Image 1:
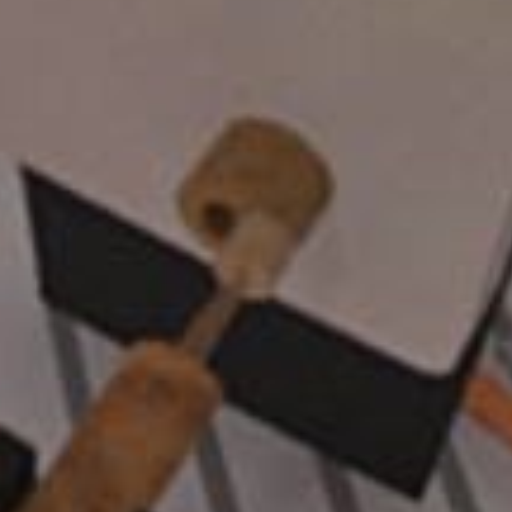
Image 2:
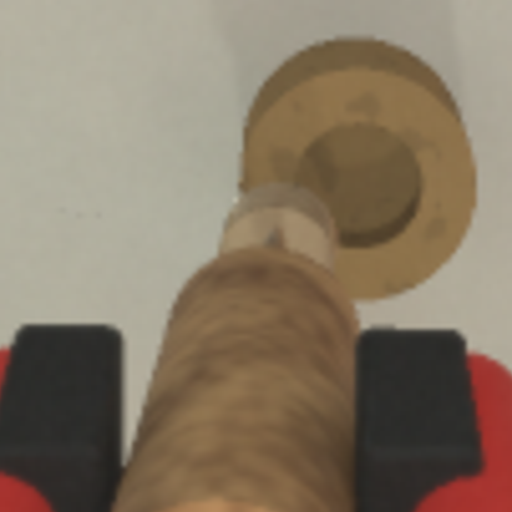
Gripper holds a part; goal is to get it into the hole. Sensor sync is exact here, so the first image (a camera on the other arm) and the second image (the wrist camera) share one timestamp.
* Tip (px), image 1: [268, 235]
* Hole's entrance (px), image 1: [232, 228]
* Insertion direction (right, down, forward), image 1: [0.51, -0.59, 0.62]
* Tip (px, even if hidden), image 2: [280, 236]
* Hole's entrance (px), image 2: [358, 185]
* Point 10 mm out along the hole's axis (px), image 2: [362, 218]
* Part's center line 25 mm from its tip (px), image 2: [264, 334]
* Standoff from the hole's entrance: 0.9 mm
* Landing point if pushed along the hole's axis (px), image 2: [280, 233]
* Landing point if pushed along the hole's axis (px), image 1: [271, 231]

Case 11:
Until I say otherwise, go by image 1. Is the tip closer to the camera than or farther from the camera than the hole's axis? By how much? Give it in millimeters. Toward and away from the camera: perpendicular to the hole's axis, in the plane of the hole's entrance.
5.8 mm closer

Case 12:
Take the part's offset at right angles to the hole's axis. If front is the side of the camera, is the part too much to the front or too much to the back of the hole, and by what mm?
Too much to the front, 5.8 mm.

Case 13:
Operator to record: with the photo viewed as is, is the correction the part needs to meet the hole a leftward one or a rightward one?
Leftward

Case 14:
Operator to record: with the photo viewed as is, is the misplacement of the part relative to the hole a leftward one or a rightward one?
Rightward

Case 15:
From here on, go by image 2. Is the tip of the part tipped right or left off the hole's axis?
Right

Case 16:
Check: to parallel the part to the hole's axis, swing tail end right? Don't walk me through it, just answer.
Yes
